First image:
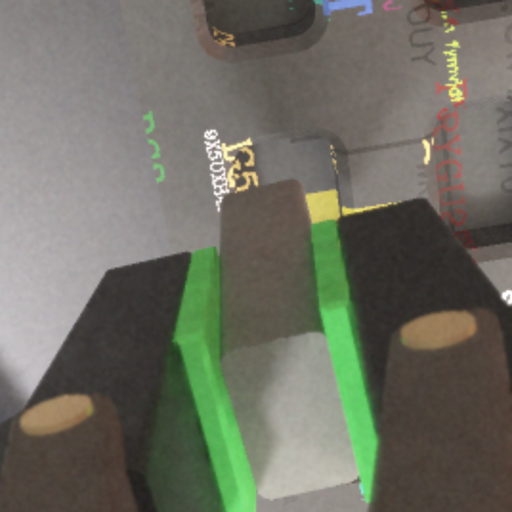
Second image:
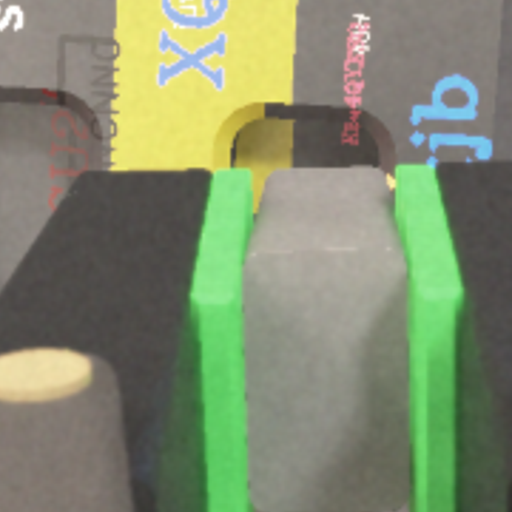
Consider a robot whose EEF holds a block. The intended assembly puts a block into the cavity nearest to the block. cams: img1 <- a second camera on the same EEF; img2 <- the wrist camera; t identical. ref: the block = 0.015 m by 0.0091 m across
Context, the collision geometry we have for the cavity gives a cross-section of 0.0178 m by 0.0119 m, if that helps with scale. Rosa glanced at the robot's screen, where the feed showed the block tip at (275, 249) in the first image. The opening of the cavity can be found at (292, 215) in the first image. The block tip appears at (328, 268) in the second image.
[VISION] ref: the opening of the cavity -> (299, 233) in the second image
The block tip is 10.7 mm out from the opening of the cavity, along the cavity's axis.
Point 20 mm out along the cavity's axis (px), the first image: (309, 292)
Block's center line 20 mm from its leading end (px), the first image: (283, 333)
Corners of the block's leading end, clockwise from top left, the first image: (217, 196), (300, 176), (330, 300), (250, 318)
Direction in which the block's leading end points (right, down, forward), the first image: [-0.03, -0.46, 0.89]
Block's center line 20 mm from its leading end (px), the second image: (327, 325)
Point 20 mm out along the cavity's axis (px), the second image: (286, 269)
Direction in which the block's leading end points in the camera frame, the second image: [0.02, -0.20, 0.98]
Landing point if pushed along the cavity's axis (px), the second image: (332, 249)
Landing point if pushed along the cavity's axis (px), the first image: (268, 210)
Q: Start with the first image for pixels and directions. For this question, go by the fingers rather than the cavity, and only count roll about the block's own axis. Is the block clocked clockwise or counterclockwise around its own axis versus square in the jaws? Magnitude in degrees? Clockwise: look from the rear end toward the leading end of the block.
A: 0 degrees
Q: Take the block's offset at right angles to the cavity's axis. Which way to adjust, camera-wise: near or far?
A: Far.
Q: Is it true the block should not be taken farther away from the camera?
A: No
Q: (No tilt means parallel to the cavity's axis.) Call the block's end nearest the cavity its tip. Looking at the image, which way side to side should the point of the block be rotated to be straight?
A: Left
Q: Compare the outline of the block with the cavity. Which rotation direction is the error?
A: Counterclockwise
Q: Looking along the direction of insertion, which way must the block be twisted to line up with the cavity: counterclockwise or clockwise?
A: clockwise
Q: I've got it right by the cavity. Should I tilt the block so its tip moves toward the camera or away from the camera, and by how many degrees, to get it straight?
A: Tip toward the camera, 2°
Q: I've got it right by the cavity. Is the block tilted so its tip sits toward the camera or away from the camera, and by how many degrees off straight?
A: Tip away from the camera, 2°
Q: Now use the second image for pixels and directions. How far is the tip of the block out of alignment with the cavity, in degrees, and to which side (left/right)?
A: 2 degrees, left
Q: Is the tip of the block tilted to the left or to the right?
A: The tip is tilted to the left.
